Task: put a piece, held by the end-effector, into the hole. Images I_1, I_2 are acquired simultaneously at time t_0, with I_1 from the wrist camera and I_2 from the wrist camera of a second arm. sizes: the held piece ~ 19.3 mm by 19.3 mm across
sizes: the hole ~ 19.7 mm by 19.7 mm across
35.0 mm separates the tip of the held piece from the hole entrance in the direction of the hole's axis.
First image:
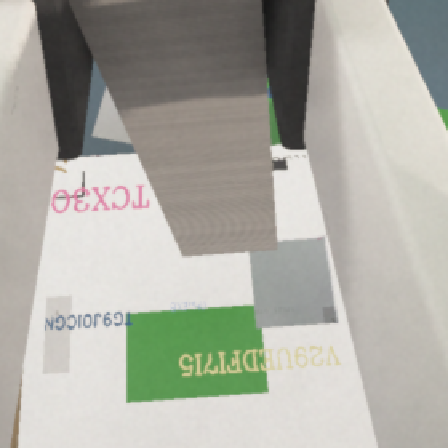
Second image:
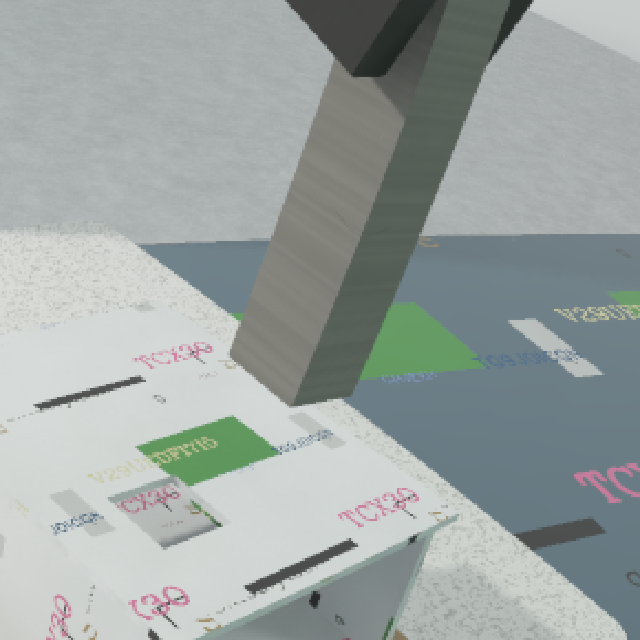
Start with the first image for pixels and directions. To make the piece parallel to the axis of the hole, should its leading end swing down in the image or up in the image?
Up

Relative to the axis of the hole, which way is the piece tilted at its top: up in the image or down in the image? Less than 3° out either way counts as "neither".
Up

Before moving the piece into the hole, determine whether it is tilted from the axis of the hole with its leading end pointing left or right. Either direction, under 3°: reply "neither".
Right

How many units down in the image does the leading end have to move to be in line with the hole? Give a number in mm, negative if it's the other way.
8

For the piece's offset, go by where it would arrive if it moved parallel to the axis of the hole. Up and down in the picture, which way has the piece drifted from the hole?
Up

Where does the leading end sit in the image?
(226, 205)

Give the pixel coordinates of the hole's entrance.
(292, 280)

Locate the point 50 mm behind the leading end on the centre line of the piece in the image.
(202, 97)

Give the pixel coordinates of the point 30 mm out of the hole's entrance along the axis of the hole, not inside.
(308, 253)

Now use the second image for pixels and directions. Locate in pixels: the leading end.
(289, 377)

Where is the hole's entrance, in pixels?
(169, 510)

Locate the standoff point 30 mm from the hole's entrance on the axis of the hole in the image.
(196, 392)

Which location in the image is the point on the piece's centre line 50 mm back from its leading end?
(376, 155)

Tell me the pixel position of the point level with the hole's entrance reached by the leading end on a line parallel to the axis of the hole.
(252, 513)

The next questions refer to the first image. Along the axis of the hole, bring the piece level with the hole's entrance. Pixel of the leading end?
(221, 243)

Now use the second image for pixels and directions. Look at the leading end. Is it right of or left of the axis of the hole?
Right
